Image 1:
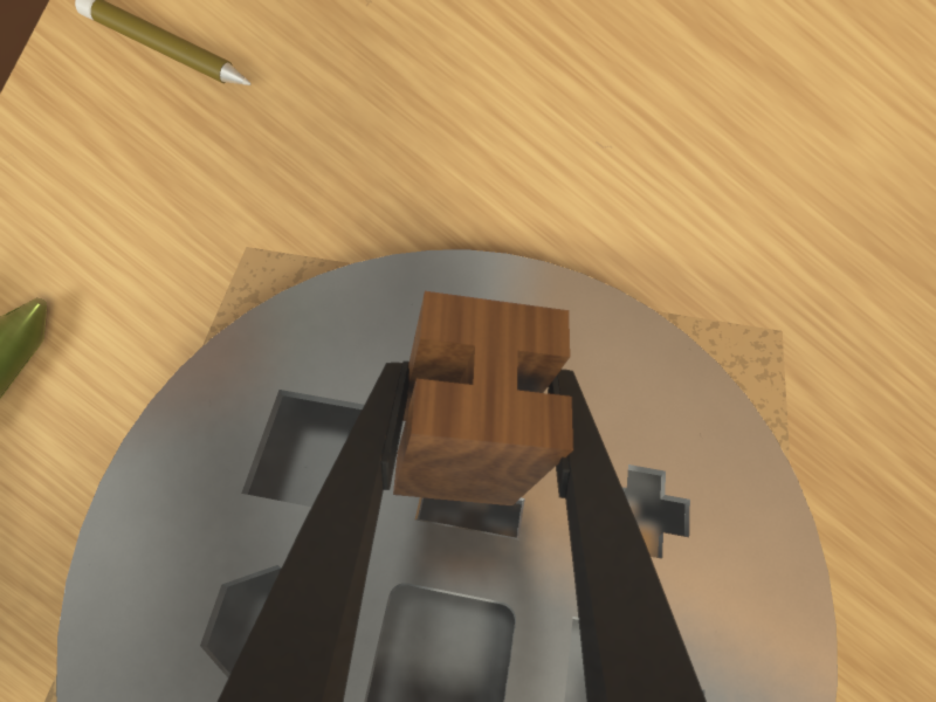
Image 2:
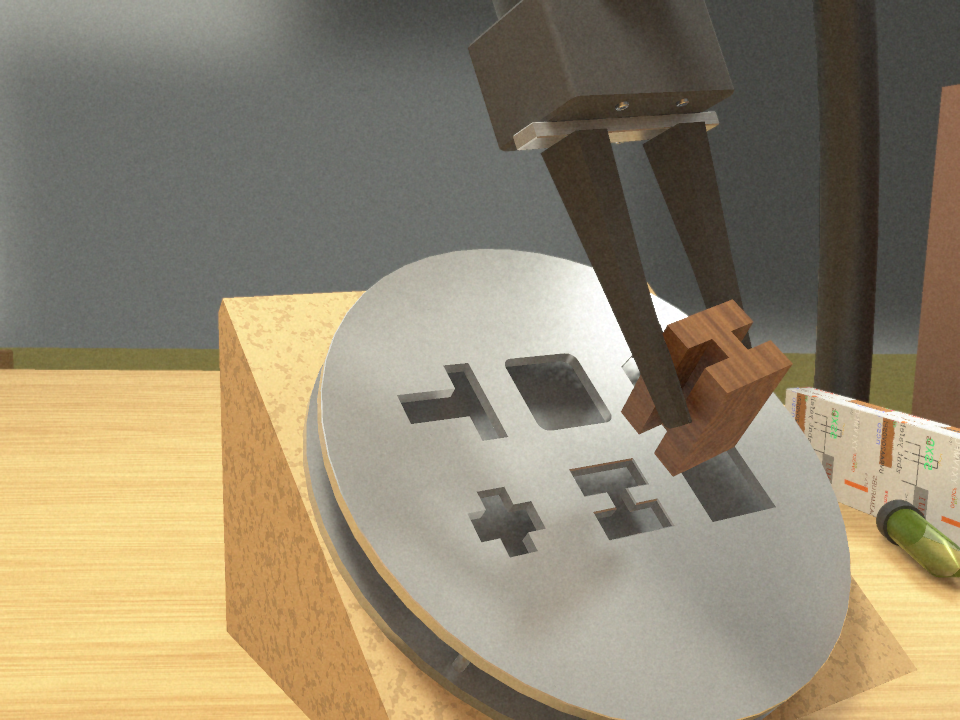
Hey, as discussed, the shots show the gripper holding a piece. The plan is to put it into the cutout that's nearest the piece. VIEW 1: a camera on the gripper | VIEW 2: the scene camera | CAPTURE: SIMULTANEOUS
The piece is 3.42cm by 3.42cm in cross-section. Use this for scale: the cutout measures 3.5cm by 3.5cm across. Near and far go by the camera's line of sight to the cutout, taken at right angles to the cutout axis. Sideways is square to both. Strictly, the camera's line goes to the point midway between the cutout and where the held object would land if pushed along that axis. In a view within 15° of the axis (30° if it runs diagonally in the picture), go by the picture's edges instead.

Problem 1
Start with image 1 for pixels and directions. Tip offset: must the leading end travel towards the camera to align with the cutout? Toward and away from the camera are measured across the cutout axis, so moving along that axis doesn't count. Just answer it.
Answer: no
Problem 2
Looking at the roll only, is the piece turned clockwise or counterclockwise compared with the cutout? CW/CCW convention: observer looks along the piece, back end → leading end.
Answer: counterclockwise
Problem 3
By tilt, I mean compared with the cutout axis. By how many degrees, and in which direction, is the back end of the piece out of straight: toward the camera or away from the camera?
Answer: 2°, toward the camera
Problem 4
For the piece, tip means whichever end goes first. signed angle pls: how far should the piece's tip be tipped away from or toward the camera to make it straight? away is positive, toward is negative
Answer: -2°
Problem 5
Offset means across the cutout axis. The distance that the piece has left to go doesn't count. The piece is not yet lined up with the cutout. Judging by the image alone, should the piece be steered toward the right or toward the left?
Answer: Toward the right
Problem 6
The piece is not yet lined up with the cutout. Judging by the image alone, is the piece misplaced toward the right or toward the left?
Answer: Toward the left
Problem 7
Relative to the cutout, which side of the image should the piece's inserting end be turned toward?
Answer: Right
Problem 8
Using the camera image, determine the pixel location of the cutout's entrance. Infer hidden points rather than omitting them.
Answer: (475, 478)
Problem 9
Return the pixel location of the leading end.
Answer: (456, 442)
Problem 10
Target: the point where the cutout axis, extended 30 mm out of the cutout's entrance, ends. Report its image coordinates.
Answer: (477, 450)
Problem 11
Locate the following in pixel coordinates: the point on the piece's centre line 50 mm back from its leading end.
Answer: (492, 373)
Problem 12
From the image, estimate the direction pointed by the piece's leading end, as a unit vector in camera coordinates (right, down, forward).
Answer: [-0.18, 0.44, 0.88]
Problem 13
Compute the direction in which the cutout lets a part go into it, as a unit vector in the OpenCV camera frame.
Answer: [0.00, 0.47, 0.88]
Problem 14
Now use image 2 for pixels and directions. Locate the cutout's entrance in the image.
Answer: (621, 497)
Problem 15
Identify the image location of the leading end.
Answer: (677, 429)
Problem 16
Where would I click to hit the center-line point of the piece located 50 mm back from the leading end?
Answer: (726, 350)
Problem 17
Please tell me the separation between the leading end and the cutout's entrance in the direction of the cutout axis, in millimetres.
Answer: 42.7 mm
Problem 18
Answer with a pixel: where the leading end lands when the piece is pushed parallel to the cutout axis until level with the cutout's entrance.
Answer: (628, 490)
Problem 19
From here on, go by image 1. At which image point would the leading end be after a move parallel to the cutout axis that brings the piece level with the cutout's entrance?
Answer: (458, 483)
